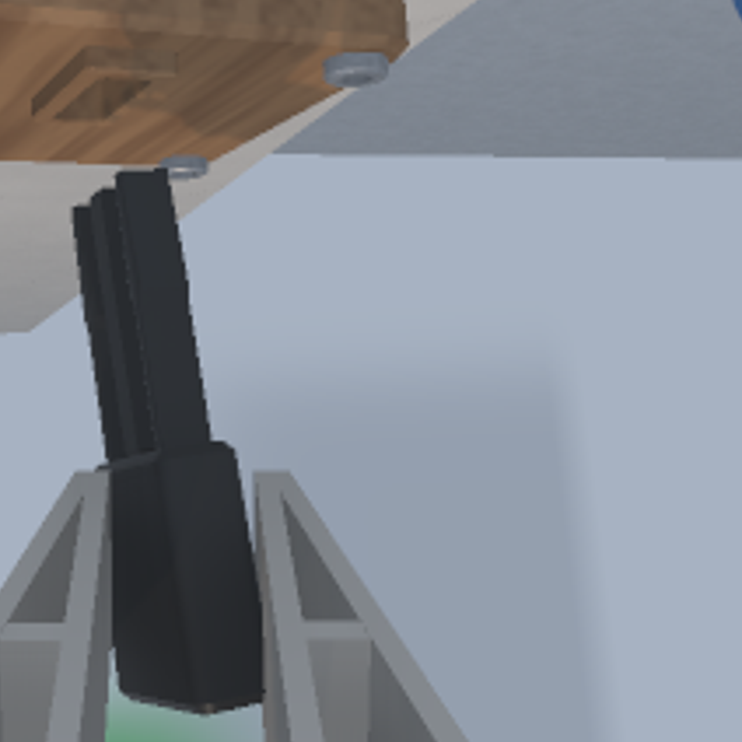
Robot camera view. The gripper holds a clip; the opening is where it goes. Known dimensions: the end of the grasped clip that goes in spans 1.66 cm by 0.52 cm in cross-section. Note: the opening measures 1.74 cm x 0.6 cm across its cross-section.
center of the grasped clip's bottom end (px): [117, 189]
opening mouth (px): [100, 100]
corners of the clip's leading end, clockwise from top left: [69, 209], [119, 170], [168, 168], [115, 206]
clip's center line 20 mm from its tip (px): [147, 386]
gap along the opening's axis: 10.6 mm
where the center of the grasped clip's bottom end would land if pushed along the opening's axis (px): [113, 89]
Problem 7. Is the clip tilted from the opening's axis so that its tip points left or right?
left
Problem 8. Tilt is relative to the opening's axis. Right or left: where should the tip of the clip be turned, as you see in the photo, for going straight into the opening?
right
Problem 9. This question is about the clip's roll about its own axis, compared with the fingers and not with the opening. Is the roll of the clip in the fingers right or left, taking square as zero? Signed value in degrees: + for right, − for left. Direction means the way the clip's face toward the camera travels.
24
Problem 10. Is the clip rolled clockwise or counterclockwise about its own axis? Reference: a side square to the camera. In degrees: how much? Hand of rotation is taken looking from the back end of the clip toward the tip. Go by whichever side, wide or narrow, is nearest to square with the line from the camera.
23° clockwise
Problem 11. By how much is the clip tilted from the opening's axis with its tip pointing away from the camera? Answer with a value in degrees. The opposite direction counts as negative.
2
